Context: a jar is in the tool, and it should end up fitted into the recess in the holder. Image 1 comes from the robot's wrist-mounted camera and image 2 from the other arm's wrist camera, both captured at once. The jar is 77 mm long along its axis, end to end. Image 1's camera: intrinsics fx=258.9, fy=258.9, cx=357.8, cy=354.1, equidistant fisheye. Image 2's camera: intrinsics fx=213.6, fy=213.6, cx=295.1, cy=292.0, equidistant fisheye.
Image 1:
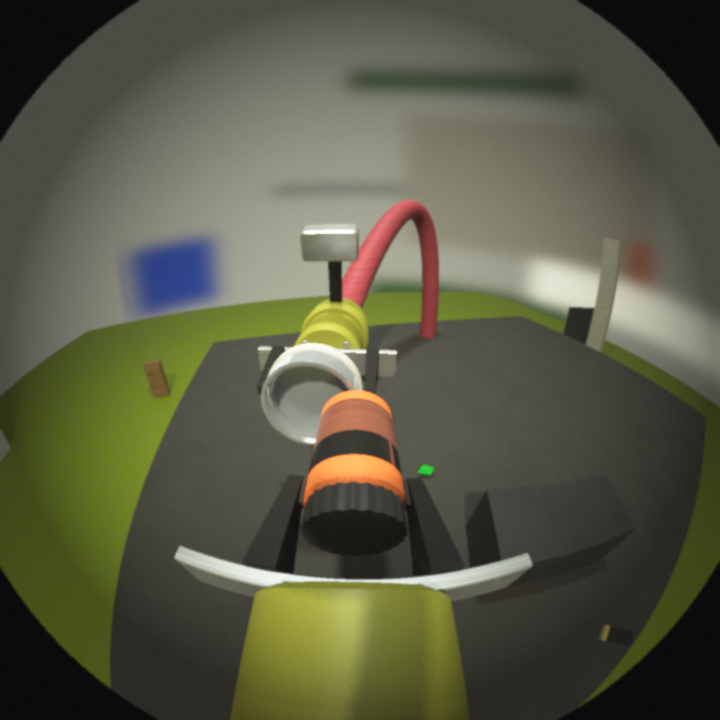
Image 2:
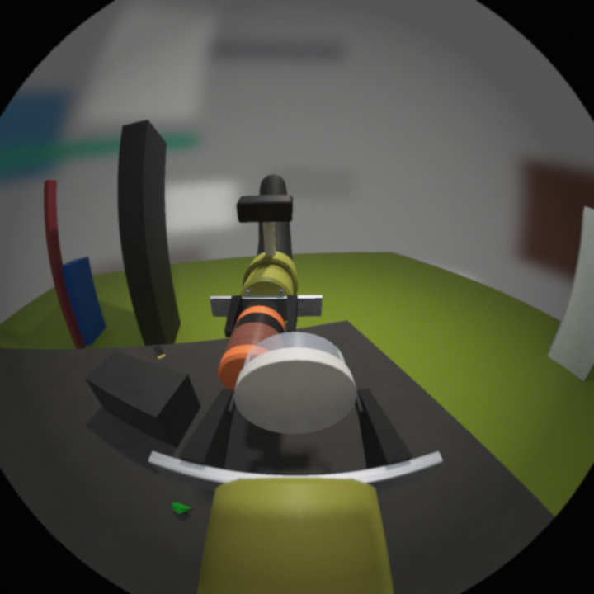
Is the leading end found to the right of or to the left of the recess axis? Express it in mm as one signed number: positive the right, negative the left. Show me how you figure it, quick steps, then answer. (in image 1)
Leading end at (356, 419), recess at (309, 407)
Gap along the axis ≈ 0.2 mm
Pushed straight in, it lands at (356, 418)
Its miss has a component of 48.4 px to the right
Scale that way ≈ 1.69 px/mm
Offset = 48.4 / 1.69 = 28.6 mm
So: 28.6
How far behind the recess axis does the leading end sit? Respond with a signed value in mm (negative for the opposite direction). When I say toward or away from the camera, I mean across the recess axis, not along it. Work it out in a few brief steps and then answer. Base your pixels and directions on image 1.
Image 1: leading end at (356, 419), recess at (309, 407)
Image 2: leading end at (249, 380), recess at (294, 373)
Let g be the gap along the axis, d the offset away from image 1's camera, and s the offset to the right in image 1
s ≈ 28.6 mm
In image 1 it looks -1.5 mm out along the axis: 0.58 g + 0.8 d - 0.13 s = -1.5
In image 2 it looks -4.5 mm out along the axis: 0.7 g - 0.71 d - 0.1 s = -4.5
Solving: g = 0.3 mm, d = 2.6 mm
So: 2.6
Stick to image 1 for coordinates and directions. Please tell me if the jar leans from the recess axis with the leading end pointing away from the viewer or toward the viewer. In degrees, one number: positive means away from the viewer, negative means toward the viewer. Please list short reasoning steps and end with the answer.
If it were straight, the jar would be seen about 36° from end-on
It's seen about 36° from end-on
Its back end leans 36 - 36 = 0°
So: 0
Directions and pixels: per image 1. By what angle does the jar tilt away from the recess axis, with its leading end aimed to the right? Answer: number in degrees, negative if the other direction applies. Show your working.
Leading end at (356, 419)
50 mm back along its center line: (355, 484)
If it were straight, that would be at (355, 484)
The difference has a component of 0.0 px to the left
At about 2.25 px/mm, that's 0.0 / 2.25 = 0.0 mm
Its back end leans asin(0.0 / 50) = 0° that way
So: 0
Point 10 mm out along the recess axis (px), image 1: (306, 417)
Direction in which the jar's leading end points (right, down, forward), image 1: [0.01, -0.38, 0.93]
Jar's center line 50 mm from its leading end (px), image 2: (258, 336)
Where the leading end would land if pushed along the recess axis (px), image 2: (249, 380)
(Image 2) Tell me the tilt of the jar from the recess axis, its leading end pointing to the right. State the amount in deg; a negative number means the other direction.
0
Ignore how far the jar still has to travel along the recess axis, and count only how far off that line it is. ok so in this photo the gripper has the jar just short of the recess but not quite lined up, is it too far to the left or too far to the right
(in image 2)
too far to the left
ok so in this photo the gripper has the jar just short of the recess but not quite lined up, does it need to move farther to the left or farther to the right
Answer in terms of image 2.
farther to the right
